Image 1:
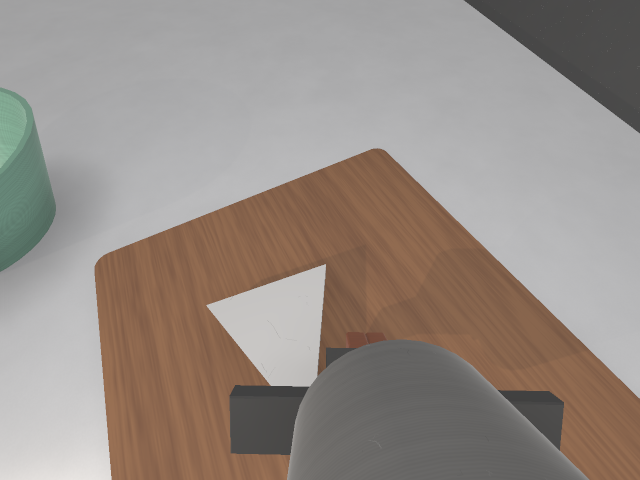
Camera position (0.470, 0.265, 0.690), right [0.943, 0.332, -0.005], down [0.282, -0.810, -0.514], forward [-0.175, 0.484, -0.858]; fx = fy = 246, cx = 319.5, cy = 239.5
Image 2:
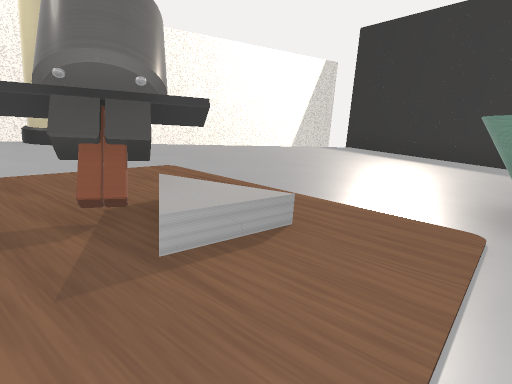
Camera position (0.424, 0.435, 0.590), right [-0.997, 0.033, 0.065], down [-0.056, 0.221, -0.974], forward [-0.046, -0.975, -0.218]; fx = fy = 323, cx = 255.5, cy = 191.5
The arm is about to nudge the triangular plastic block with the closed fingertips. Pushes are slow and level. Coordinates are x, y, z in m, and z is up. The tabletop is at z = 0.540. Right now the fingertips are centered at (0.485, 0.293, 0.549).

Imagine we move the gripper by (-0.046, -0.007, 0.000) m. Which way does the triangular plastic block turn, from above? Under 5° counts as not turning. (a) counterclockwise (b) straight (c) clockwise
b
